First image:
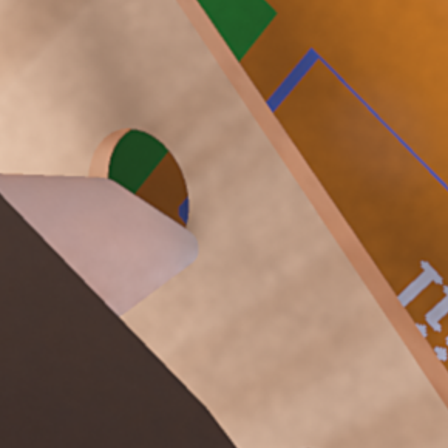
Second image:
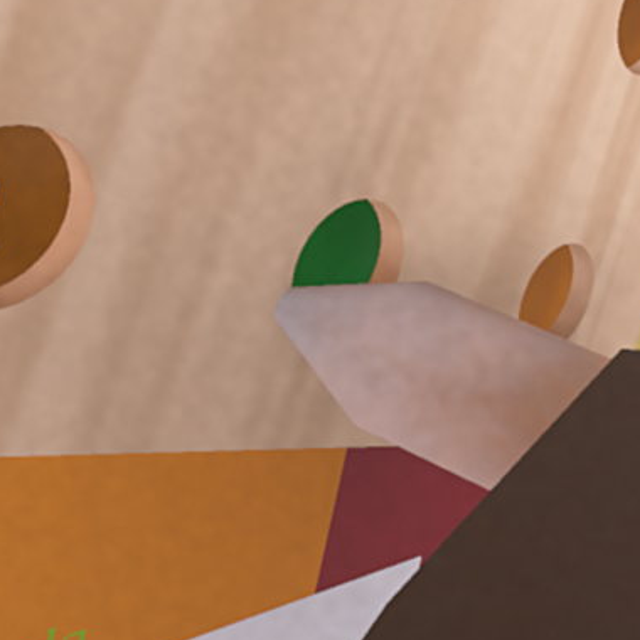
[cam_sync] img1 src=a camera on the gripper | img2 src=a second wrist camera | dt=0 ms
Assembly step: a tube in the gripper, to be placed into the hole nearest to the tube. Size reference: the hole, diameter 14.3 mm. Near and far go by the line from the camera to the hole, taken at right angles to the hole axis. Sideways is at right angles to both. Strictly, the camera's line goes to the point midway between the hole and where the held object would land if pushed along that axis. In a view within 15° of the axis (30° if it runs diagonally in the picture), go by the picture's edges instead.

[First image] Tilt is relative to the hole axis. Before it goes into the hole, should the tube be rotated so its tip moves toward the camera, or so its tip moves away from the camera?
It should be rotated so its tip moves away from the camera.
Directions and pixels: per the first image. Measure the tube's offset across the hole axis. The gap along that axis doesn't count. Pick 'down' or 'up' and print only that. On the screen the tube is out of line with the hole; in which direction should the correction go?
up
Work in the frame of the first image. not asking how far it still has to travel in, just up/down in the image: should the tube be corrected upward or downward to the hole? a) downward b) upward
b
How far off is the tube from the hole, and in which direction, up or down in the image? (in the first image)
6.7 mm down
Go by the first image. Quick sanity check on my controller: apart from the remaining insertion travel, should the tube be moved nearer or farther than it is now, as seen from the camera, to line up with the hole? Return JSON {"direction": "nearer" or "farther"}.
{"direction": "farther"}
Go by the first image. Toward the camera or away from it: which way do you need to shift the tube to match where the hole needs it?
Away
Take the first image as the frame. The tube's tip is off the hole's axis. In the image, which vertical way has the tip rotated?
Down
